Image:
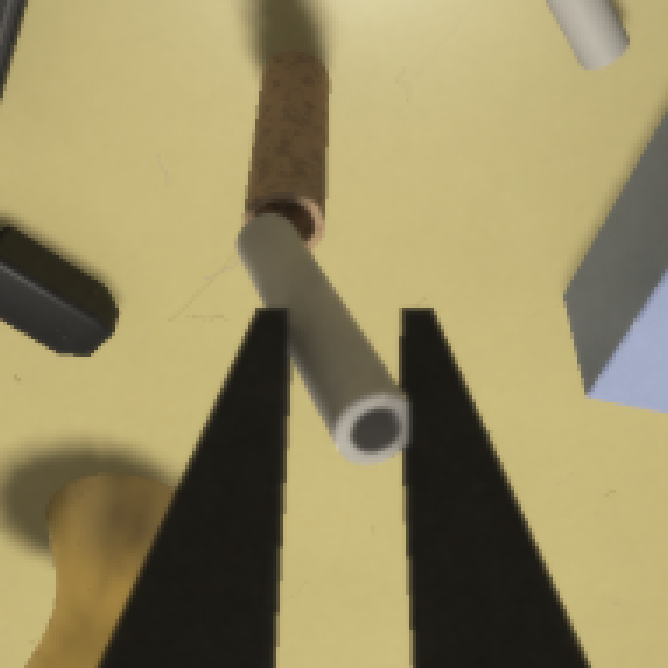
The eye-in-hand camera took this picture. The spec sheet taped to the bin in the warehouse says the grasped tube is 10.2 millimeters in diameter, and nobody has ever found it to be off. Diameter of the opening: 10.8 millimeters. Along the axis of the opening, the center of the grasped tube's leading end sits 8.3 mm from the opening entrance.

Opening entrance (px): [284, 225]
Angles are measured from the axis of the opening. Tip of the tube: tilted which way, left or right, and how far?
16° to the left
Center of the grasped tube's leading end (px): [267, 242]
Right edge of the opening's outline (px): [315, 228]
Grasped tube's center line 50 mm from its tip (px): [361, 405]
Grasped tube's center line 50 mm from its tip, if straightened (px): [242, 485]
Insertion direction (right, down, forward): [0.02, -0.69, 0.73]
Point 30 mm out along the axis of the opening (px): [274, 347]
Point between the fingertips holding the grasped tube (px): [344, 338]
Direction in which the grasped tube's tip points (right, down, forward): [-0.28, -0.47, 0.83]
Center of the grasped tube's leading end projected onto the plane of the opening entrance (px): [270, 211]
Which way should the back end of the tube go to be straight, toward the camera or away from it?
Away from the camera, by 16°.
